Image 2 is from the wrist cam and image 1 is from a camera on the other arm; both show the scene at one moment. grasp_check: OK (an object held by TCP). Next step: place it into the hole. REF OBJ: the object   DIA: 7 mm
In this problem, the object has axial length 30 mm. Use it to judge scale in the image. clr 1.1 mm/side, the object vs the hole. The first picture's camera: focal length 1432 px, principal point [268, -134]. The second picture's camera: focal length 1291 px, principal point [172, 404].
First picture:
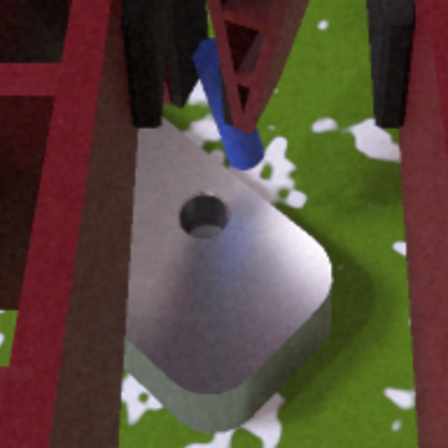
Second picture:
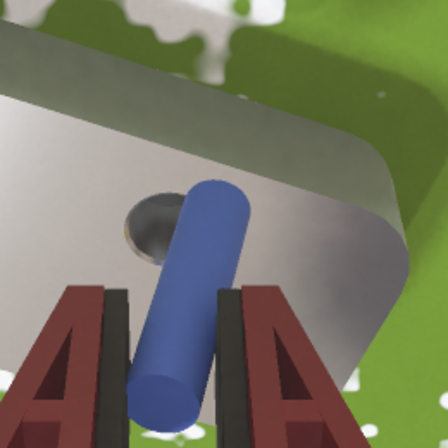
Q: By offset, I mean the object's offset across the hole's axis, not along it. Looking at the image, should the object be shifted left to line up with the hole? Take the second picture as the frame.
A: Yes
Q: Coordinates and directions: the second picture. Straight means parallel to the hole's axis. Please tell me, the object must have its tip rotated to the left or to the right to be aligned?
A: To the left.
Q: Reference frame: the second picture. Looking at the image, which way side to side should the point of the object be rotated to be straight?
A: Left
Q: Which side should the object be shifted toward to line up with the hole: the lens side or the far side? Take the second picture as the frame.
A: the far side
